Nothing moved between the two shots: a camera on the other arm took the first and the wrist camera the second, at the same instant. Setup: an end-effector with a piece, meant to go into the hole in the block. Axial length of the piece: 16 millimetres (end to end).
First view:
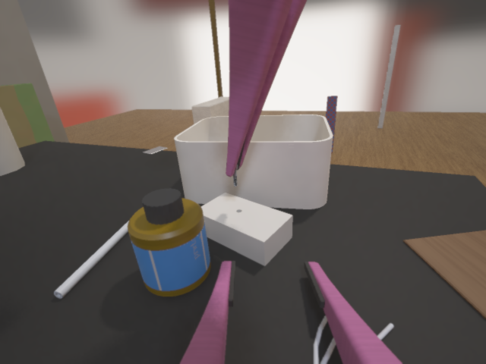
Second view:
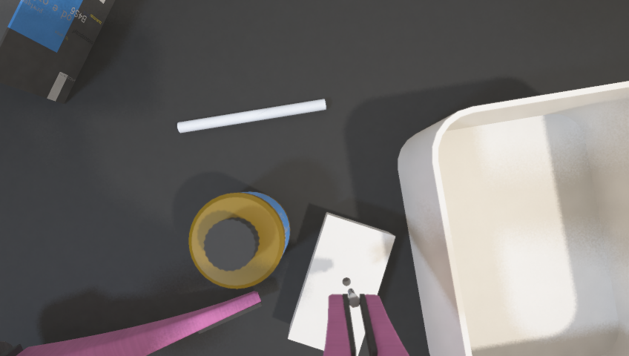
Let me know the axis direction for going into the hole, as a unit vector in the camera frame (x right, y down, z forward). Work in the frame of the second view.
[0.00, 0.03, 1.00]
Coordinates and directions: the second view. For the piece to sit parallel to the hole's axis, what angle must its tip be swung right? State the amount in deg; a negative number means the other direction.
0.0
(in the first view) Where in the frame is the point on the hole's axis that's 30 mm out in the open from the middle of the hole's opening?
(236, 176)
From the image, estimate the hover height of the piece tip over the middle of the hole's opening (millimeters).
22 mm
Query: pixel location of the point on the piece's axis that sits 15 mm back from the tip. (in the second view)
(354, 301)
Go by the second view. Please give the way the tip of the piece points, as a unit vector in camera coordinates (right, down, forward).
[0.00, 0.03, 1.00]
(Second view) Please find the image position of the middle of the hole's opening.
(346, 281)
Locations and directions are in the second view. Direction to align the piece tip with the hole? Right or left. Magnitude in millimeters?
0 mm
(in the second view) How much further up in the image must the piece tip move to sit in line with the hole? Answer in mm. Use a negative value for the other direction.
-1
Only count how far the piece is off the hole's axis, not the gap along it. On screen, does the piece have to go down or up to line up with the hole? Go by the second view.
Down
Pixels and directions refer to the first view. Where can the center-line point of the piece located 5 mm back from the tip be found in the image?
(235, 179)
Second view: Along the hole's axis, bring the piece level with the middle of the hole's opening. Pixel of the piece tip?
(346, 279)
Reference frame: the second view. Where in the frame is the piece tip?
(350, 291)
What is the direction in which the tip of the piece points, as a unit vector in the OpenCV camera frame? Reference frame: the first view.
[0.06, 0.90, 0.43]
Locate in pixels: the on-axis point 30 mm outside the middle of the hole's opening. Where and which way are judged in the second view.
(352, 298)
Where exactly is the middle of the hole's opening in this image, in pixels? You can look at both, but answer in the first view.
(239, 211)
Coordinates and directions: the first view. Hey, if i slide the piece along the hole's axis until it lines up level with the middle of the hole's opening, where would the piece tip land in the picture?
(237, 210)
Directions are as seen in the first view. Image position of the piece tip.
(235, 185)
